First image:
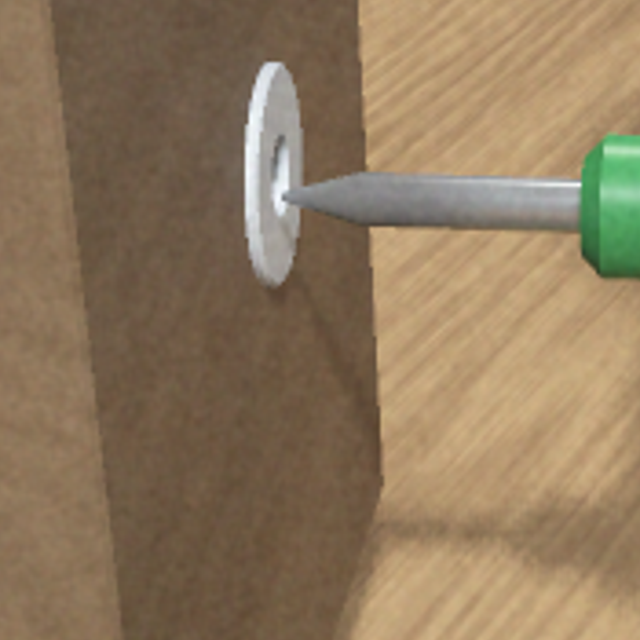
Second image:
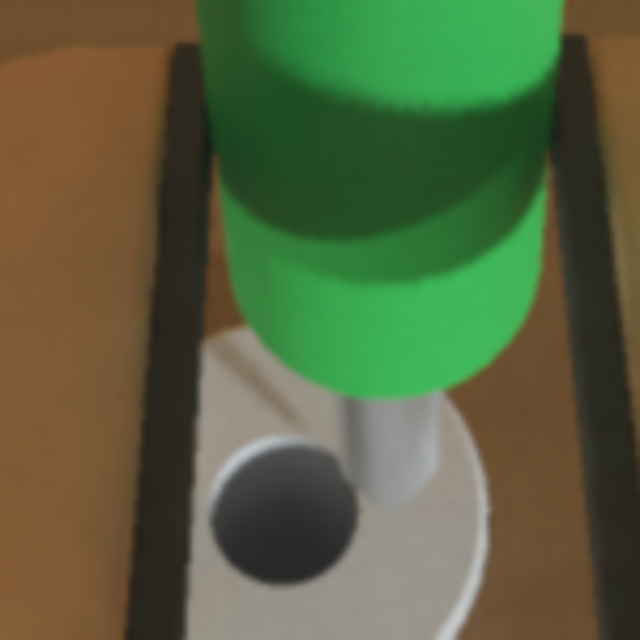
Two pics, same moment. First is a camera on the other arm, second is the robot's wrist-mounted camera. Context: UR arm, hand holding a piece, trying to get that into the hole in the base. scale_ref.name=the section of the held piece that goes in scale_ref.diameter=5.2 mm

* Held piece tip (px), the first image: (281, 196)
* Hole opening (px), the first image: (280, 175)
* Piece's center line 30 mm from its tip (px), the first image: (594, 206)
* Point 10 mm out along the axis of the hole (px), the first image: (382, 178)
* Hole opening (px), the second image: (284, 510)
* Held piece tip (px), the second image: (389, 504)
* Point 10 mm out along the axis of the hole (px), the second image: (276, 439)
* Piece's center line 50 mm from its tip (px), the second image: (379, 31)
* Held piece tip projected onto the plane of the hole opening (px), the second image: (389, 512)
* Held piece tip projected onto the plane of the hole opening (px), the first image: (269, 196)
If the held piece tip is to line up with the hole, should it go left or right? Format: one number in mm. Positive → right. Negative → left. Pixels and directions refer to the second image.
-5.6
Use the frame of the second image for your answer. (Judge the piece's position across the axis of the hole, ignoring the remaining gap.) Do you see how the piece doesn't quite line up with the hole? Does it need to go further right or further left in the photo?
It needs to go further left.
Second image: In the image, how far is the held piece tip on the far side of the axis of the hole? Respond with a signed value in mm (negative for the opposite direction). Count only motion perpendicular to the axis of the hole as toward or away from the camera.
-0.6
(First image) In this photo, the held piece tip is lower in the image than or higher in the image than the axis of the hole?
Lower
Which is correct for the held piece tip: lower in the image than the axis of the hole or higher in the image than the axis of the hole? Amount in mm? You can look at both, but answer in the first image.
Lower, 2.0 mm
